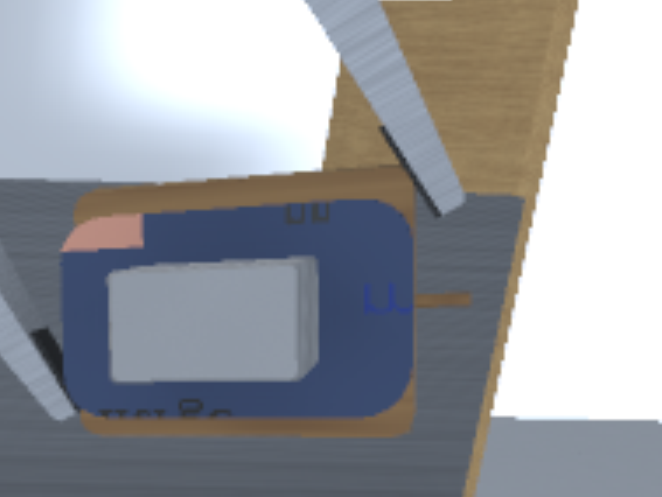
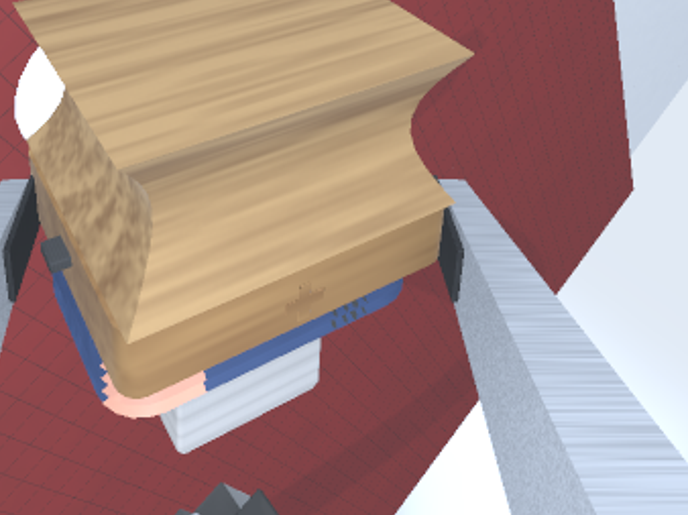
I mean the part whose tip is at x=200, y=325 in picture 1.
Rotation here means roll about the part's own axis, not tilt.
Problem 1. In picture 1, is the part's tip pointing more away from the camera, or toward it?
Toward

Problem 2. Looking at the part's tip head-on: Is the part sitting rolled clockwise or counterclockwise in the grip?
Clockwise

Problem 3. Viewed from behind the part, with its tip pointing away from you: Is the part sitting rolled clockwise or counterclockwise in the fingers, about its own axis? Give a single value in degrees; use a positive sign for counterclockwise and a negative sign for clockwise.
29

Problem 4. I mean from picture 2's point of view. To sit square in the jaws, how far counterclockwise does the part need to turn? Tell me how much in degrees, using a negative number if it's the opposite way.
-29
